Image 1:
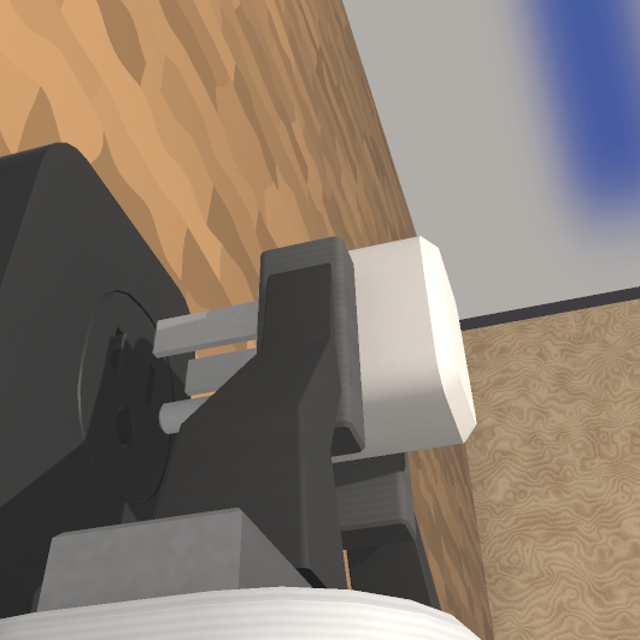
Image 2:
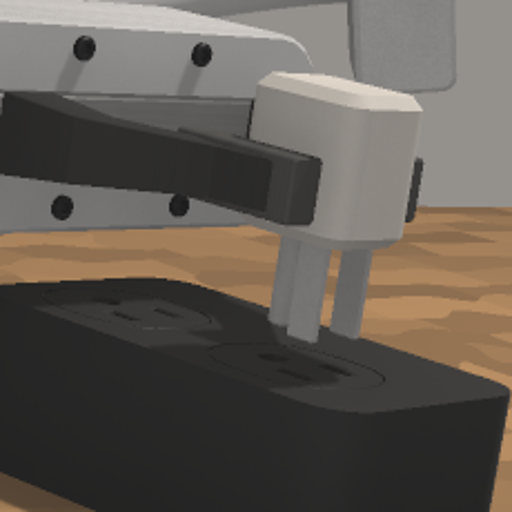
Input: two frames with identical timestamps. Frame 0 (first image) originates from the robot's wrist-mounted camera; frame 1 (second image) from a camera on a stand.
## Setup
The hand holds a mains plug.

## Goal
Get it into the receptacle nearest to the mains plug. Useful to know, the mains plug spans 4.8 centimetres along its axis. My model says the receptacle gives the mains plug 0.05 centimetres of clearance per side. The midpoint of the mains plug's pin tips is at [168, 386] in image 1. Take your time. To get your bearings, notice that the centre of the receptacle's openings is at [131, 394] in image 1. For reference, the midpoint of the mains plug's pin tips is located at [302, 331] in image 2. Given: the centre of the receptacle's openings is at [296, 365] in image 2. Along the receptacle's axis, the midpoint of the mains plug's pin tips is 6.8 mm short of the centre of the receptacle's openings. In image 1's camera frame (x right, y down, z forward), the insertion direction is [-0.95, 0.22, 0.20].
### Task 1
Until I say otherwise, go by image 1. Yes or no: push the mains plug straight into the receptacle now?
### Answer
Yes. It's lined up and straight, so push it straight in.
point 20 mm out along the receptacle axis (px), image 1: [243, 373]
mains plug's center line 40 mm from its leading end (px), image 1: [405, 343]
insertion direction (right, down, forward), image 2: [-0.16, 0.97, 0.18]
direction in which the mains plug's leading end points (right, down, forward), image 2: [-0.16, 0.97, 0.18]
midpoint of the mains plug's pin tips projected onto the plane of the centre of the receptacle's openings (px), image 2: [297, 365]
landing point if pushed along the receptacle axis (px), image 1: [130, 393]
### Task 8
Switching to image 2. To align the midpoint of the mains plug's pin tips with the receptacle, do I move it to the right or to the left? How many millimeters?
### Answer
left, 0.2 mm
